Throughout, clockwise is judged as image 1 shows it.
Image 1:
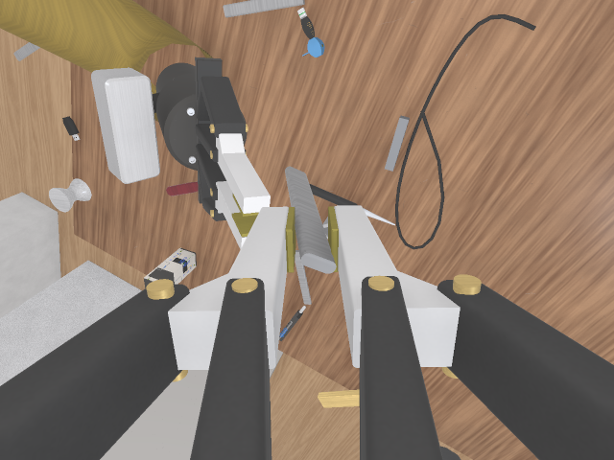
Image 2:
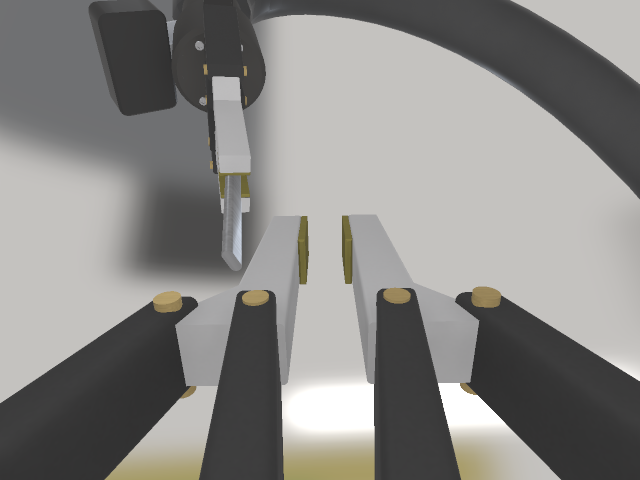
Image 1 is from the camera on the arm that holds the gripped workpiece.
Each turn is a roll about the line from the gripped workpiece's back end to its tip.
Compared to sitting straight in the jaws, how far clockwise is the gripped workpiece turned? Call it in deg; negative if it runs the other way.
27
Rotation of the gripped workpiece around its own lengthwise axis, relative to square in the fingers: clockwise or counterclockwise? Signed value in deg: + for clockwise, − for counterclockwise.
27
